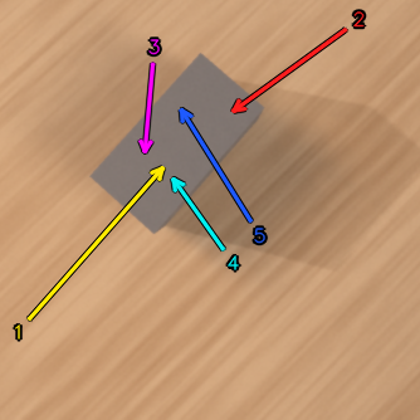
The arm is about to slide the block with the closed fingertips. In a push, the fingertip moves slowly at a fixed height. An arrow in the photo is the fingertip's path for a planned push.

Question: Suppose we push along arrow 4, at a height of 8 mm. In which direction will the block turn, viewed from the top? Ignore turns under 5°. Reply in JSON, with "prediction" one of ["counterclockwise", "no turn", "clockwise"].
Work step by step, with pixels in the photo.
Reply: The push goes from [223, 249] to [173, 179].
In the photo, it goes mostly up.
The center of mass is at [181, 145].
The push's line passes left of the center of mass.
Pushing up, left of the center of mass, turns it clockwise.
Answer: {"prediction": "clockwise"}
